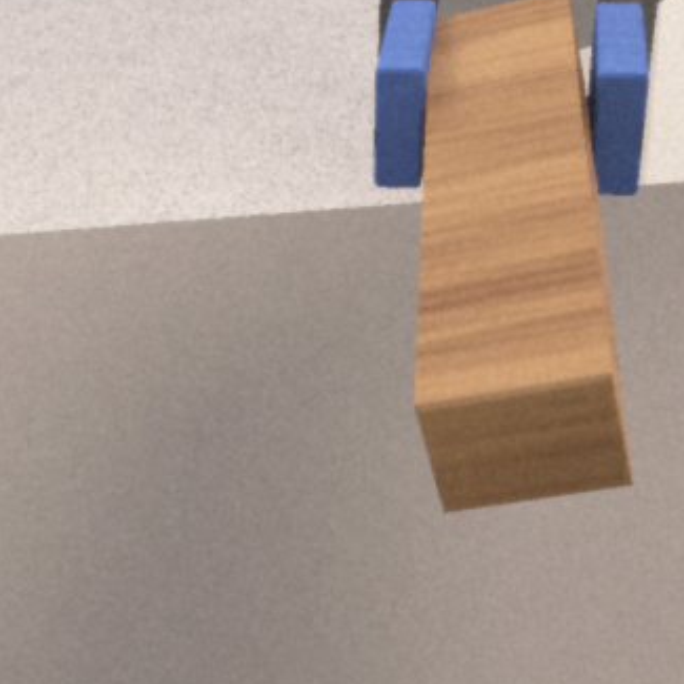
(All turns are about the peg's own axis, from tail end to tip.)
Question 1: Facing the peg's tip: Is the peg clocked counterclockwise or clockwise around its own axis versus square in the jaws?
counterclockwise

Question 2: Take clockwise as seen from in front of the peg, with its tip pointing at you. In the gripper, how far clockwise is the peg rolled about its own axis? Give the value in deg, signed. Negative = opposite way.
-13.5

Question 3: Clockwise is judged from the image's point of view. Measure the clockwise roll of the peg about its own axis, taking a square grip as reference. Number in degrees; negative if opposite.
-13.5

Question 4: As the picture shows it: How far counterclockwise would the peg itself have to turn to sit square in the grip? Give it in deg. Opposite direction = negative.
-13.5
